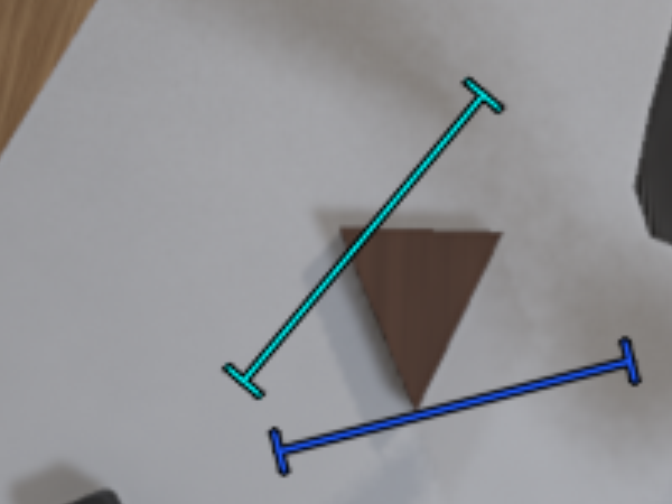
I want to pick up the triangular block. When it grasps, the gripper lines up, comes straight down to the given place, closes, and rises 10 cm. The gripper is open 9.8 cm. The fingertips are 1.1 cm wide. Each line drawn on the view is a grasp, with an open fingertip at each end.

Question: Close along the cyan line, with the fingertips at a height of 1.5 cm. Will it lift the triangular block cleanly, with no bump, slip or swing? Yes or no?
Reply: No
